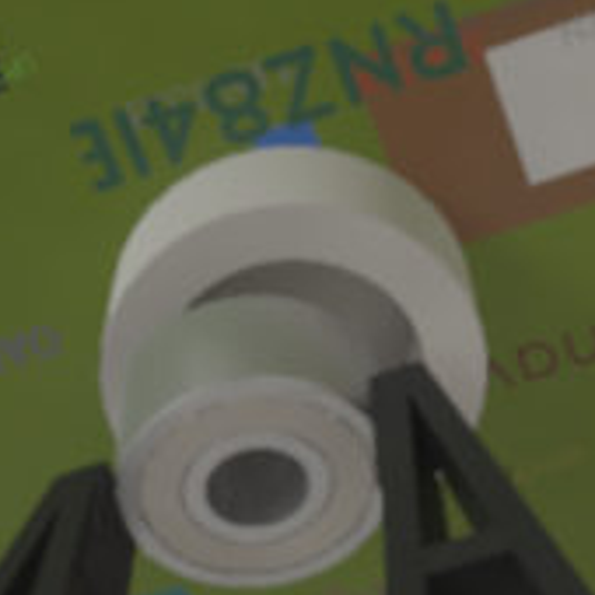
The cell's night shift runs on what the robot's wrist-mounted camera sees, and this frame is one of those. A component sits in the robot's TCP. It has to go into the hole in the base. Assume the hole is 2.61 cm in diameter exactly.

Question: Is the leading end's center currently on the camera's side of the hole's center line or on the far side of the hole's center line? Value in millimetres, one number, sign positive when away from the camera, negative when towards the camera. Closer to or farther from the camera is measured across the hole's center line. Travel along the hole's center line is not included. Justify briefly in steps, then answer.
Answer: Leading end at [249, 400], hole at [293, 377]
Gap along the axis ≈ 3.3 mm
Pushed straight in, it lands at [250, 379]
Its miss has a component of 2.5 px away from the camera
Scale that way ≈ 8.8 px/mm
Offset = 2.5 / 8.8 = 0.3 mm
Answer: 0.3
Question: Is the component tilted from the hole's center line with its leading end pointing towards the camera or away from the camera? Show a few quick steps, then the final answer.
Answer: If it were straight, the component would be seen about 35° from end-on
It's seen about 43° from end-on
Its back end leans 43 - 35 = 8° away from the camera, so its leading end points towards the camera
Answer: Towards
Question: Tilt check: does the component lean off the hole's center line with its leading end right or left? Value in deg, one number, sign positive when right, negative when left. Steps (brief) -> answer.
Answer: Leading end at [249, 400]
10 mm back along its center line: [256, 478]
If it were straight, that would be at [247, 467]
The difference has a component of 8.8 px right
At about 11.11 px/mm, that's 8.8 / 11.11 = 0.8 mm
Its back end leans asin(0.8 / 10) = 5° that way, so its leading end points left
Answer: -5
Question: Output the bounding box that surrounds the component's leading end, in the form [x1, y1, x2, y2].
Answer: [118, 295, 378, 497]
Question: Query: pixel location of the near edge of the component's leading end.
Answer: [250, 295]
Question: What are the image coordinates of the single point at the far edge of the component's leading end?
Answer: [248, 497]
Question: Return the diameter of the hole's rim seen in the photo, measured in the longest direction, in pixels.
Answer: 265 px
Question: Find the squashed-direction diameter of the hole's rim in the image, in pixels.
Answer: 228 px
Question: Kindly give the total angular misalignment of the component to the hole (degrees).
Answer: 9°
